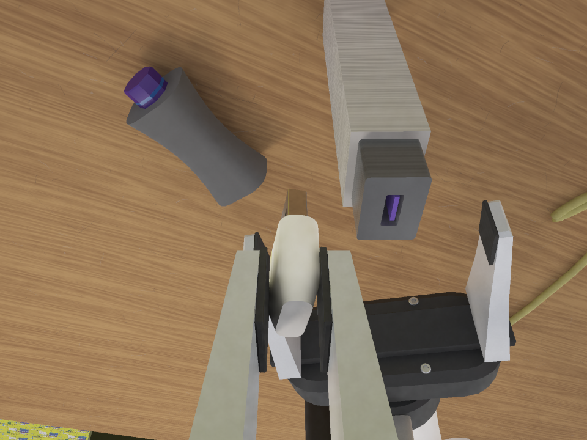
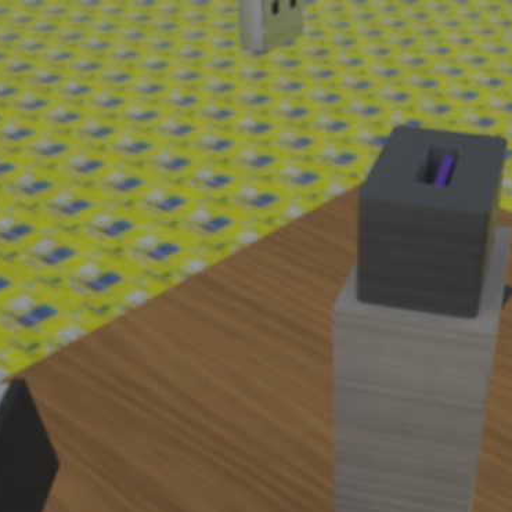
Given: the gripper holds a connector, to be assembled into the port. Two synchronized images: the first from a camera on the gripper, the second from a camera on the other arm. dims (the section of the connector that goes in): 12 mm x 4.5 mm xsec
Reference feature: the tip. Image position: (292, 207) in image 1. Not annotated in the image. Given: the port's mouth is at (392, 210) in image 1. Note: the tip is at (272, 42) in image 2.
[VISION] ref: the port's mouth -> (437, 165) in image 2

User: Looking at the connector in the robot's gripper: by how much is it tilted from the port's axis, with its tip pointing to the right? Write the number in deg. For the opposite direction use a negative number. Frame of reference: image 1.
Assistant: 0
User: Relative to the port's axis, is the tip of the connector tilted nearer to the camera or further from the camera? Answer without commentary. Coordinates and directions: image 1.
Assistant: further
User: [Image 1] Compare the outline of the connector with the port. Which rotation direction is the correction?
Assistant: Counterclockwise
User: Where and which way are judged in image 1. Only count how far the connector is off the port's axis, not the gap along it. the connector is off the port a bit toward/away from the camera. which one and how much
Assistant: toward, 17.1 mm
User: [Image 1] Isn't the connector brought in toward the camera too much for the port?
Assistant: Yes
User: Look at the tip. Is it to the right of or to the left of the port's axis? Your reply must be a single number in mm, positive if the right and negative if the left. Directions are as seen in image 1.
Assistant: -25.8
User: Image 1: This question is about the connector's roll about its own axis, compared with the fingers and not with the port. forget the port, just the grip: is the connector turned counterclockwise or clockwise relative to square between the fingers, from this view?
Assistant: clockwise
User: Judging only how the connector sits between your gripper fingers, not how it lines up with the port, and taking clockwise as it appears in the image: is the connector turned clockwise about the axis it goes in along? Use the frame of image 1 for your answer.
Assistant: Yes
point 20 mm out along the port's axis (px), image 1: (404, 267)
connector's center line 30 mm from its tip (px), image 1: (293, 307)
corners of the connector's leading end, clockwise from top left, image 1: (288, 187), (306, 190), (296, 225), (279, 223)
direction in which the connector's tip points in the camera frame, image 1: [-0.01, -0.69, 0.72]
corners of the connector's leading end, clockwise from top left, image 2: (238, 49), (279, 31), (304, 35), (265, 53)
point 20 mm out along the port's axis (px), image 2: (449, 19)
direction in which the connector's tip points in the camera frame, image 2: [-0.03, 0.83, 0.56]
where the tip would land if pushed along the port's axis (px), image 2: (276, 110)
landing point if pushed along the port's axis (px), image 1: (292, 178)
